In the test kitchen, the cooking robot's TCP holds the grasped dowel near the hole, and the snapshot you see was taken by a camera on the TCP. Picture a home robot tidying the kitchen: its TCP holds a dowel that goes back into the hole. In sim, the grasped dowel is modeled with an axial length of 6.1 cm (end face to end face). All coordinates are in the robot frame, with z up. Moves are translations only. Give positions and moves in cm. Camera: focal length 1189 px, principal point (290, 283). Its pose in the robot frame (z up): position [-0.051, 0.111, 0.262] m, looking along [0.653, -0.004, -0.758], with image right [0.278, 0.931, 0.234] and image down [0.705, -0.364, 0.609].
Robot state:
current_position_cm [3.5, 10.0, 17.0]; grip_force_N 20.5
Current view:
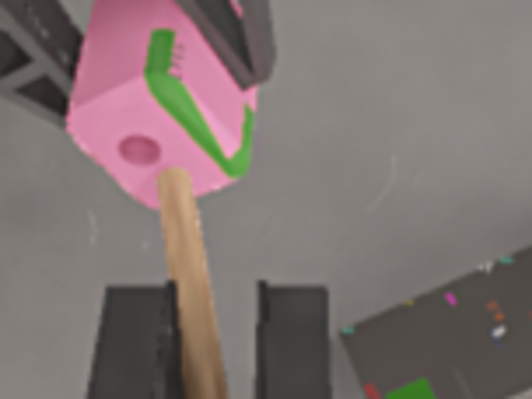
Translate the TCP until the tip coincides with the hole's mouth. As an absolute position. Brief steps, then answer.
Now at [3.5, 10.0, 17.0]
Move by [-0.5, -0.2, -0.1]
x: 3.5 - 0.5 = 3.0
y: 10.0 - 0.2 = 9.8
z: 17.0 - 0.1 = 16.9
Final answer: [3.0, 9.8, 16.9]
